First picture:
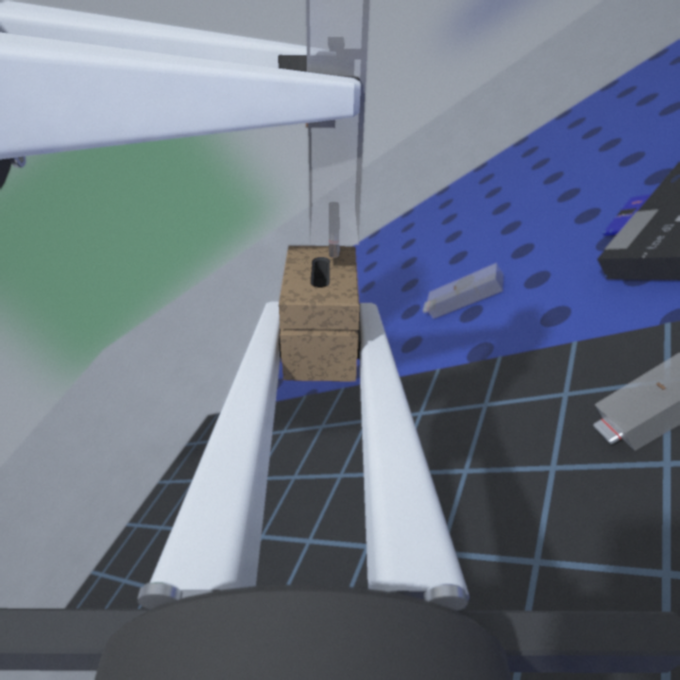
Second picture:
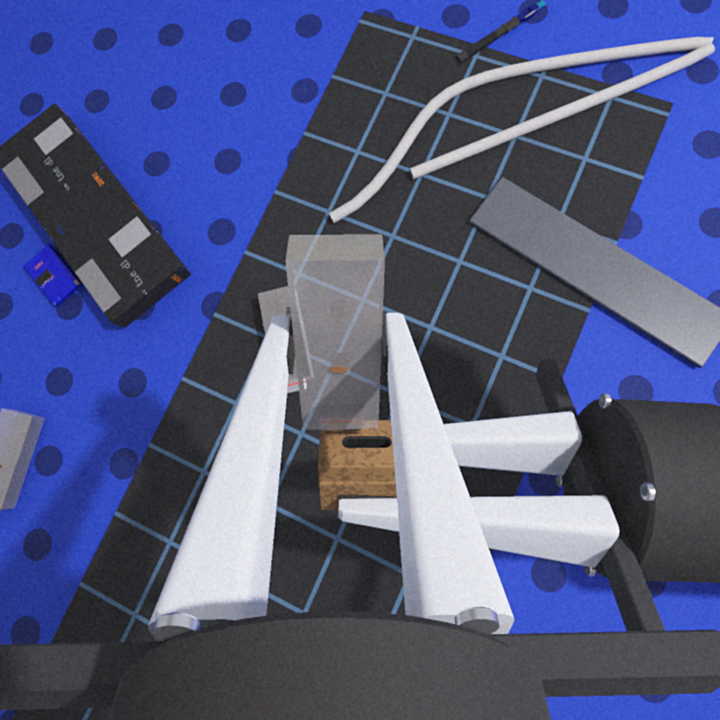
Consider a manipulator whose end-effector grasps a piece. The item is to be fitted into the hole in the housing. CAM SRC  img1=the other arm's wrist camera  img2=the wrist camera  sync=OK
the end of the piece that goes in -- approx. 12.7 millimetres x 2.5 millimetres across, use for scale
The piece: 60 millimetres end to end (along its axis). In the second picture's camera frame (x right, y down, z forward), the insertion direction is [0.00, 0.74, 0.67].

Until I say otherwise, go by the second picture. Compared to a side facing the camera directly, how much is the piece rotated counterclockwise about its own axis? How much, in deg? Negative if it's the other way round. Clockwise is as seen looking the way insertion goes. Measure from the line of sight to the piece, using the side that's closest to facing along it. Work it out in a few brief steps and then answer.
Across its tip, its midline runs from (321, 427) to (361, 427)
Square to the camera, that would run from (321, 428) to (361, 426)
So it's rolled about 2° clockwise
Final answer: -2
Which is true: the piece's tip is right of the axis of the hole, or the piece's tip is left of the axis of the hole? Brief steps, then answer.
Tip at (341, 427), hole at (366, 442)
Gap along the axis ≈ 3.0 mm
Pushed straight in, it lands at (341, 434)
Its miss has a component of 25.2 px left
Scale that way ≈ 3.38 px/mm
Offset = 25.2 / 3.38 = 7.5 mm
Final answer: Left
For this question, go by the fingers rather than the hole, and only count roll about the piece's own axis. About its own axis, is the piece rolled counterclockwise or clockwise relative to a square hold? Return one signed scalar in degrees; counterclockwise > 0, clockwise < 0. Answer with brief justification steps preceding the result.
Across its tip, its midline runs from (321, 427) to (361, 427)
Square in the fingers, that would run from (321, 427) to (361, 427)
So it's rolled about 0°
Final answer: 0
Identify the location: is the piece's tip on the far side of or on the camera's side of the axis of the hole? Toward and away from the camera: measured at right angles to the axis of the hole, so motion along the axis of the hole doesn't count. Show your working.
The second picture: tip at (341, 427), hole at (366, 442)
The first picture: tip at (333, 245), hole at (320, 271)
Let g be the gap along the axis, d the offset away from the second picture's camera, and s the offset to the right in the second picture
s ≈ -7.5 mm
In the second picture it looks 4.1 mm out along the axis: 0.63 g + 0.78 d + 0.03 s = 4.1
In the first picture it looks 6.3 mm out along the axis: 0.87 g - 0.01 d - 0.5 s = 6.3
Solving: g = 3.0 mm, d = 3.1 mm
Final answer: Far side
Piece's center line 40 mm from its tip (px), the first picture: (336, 62)
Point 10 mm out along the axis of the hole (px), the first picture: (320, 232)
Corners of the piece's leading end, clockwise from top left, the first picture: (328, 234), (338, 235), (338, 257), (328, 257)
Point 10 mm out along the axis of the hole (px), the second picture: (367, 419)
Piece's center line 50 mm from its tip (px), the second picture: (336, 286)
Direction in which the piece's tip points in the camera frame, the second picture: [0.00, 0.74, 0.67]
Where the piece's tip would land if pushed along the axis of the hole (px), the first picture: (333, 256)
